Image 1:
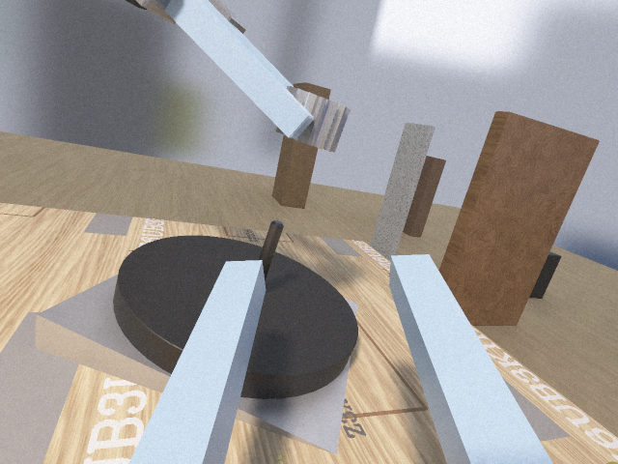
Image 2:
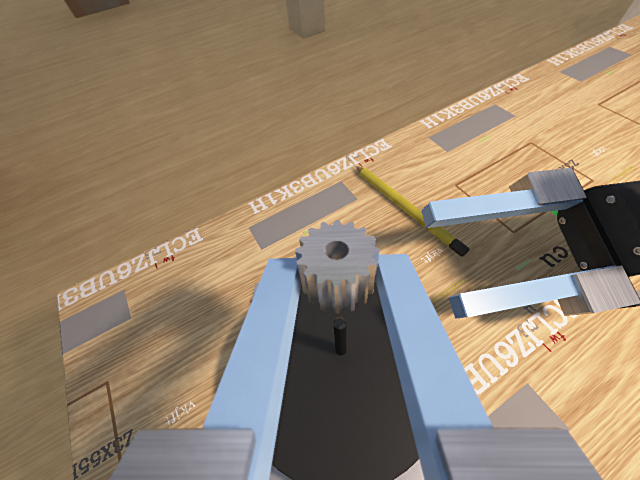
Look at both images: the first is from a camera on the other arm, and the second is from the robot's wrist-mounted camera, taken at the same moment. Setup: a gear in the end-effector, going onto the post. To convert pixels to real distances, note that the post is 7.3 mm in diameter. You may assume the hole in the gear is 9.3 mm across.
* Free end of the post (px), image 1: [278, 222]
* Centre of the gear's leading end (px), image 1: [304, 140]
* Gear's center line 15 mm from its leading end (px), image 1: [314, 110]
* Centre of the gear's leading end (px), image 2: [337, 279]
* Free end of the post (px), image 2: [339, 321]
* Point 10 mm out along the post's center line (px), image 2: [339, 313]
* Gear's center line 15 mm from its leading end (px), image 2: [337, 259]
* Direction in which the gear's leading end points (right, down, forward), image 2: [0.07, 0.65, 0.76]
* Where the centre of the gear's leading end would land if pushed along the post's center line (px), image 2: [339, 323]
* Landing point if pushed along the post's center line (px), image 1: [277, 221]
